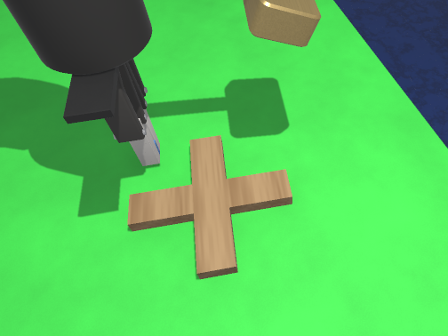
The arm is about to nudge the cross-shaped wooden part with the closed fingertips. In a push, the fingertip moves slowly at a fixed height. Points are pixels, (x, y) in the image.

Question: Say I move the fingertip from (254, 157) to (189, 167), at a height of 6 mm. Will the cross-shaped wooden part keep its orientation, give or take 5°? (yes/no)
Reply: no

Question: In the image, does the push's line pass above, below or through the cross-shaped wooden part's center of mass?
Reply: Above it
